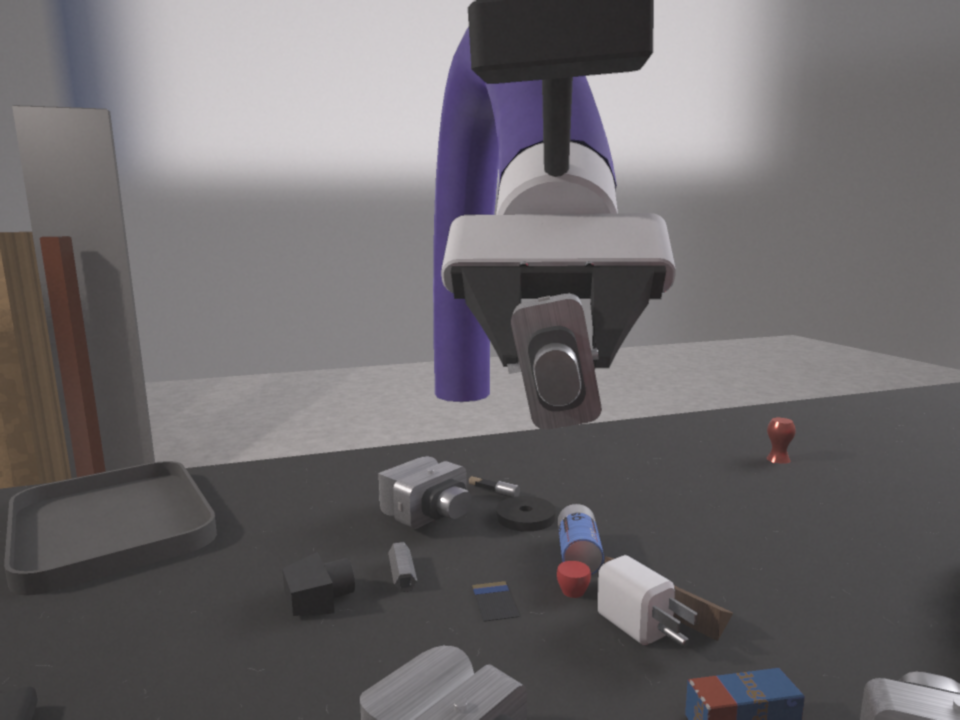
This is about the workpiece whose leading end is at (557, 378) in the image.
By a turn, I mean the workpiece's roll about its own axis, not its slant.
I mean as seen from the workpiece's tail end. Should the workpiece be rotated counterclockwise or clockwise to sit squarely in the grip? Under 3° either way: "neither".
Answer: counterclockwise

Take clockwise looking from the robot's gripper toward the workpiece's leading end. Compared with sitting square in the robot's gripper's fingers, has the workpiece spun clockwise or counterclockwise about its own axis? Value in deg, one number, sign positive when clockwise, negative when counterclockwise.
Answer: +12
